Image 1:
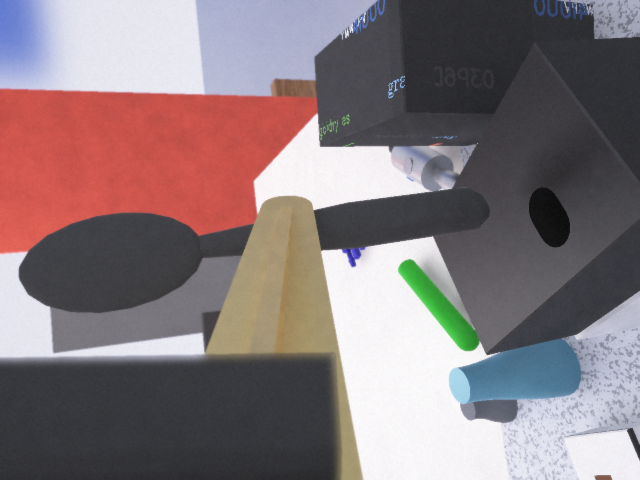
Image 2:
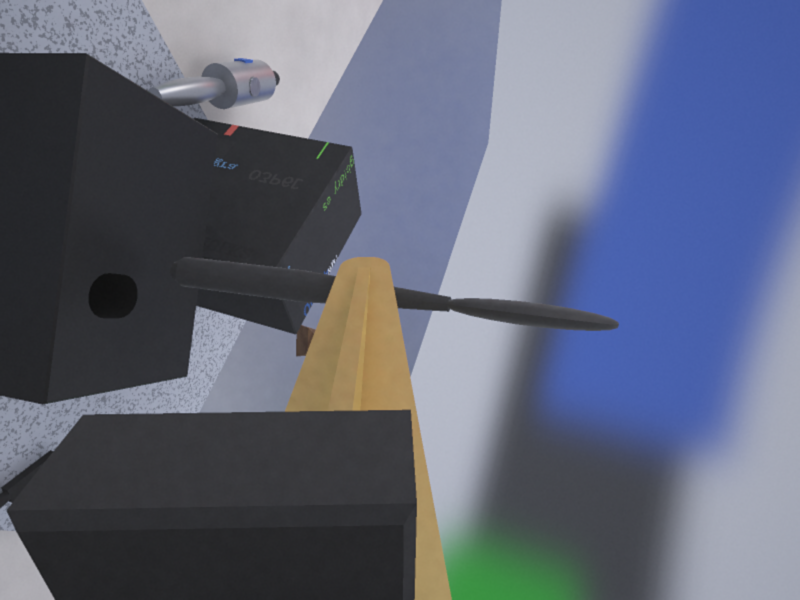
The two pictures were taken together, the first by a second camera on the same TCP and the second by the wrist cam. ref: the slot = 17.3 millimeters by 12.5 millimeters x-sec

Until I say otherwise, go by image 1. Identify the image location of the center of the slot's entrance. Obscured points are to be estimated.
(548, 217)
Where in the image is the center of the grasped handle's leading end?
(482, 206)
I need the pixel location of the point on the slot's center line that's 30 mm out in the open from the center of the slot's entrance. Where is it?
(449, 232)
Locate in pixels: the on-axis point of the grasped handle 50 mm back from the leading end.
(318, 230)
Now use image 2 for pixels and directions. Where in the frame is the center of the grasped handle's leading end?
(179, 270)
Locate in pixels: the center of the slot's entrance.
(114, 296)
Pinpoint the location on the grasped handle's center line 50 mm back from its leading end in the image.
(336, 290)
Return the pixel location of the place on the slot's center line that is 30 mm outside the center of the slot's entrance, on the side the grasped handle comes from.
(209, 309)
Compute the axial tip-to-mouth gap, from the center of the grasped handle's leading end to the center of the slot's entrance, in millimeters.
10.3 mm
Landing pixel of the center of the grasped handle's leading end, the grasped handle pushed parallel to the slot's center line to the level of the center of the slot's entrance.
(150, 267)
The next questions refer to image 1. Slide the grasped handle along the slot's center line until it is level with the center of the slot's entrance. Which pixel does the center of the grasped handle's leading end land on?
(512, 202)
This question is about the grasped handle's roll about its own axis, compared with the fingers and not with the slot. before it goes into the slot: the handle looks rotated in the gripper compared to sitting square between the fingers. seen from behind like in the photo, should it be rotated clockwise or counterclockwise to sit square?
counterclockwise
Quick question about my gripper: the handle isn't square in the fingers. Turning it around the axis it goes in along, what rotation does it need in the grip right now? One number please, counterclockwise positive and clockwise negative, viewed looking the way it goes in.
28°
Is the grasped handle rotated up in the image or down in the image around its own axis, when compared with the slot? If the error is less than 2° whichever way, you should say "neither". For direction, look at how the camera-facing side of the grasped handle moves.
neither
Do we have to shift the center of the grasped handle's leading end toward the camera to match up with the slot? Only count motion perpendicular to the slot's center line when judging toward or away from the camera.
Yes
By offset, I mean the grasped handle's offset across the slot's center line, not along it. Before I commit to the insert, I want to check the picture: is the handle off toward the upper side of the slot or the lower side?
It's off toward the upper side in the picture.
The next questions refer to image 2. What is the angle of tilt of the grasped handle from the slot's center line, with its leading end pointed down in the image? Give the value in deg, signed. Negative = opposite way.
0
